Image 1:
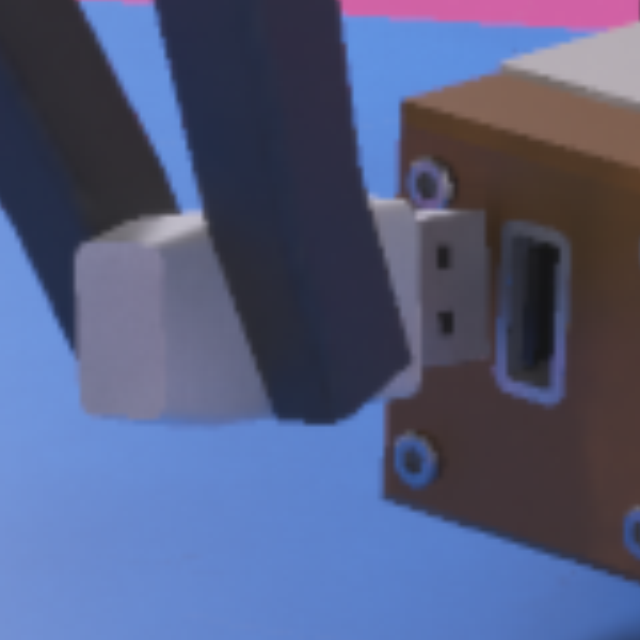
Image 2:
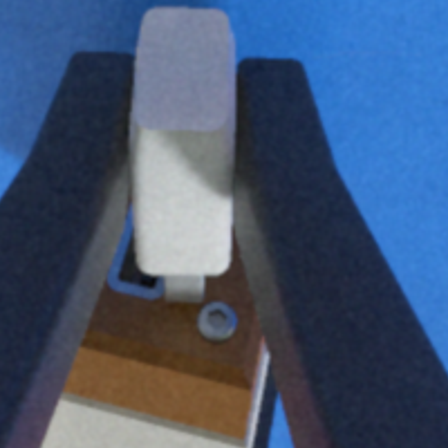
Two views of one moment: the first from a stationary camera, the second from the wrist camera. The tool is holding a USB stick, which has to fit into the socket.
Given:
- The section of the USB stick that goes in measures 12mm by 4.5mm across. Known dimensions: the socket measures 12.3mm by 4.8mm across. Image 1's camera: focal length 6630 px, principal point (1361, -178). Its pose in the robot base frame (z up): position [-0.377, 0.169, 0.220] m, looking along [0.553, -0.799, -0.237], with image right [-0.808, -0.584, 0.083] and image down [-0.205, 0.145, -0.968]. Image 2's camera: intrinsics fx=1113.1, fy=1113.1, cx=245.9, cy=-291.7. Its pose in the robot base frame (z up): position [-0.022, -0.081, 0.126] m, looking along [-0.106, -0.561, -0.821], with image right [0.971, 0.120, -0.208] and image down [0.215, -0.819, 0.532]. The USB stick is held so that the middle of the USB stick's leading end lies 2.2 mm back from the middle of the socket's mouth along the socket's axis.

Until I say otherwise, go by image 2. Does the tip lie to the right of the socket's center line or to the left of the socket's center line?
right
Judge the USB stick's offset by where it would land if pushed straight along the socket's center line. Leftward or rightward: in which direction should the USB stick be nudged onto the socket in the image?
Leftward
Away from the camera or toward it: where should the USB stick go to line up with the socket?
Away from it
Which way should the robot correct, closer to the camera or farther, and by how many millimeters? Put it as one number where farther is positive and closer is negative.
+3 mm
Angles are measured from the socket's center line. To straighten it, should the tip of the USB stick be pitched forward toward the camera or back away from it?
The tip should be pitched forward toward the camera.
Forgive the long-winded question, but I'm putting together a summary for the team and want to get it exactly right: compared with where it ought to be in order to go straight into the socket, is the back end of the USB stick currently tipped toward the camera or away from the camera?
Toward
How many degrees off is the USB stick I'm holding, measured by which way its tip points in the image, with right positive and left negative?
2°
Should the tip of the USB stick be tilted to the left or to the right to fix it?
The tip should be tilted to the left.
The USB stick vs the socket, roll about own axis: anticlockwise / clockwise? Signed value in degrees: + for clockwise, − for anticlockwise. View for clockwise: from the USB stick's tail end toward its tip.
-12
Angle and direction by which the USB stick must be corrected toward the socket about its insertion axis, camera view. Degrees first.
12° clockwise
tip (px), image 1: (467, 283)
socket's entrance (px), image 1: (532, 312)
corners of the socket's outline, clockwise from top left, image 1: (513, 231), (560, 245), (551, 392), (505, 377)
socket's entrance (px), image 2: (149, 238)
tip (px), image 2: (186, 250)
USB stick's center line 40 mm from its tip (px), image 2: (183, 75)
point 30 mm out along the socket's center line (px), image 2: (154, 84)
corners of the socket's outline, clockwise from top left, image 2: (145, 190), (181, 198), (154, 290), (116, 280)
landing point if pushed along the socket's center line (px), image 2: (185, 260)
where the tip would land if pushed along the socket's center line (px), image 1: (485, 277)
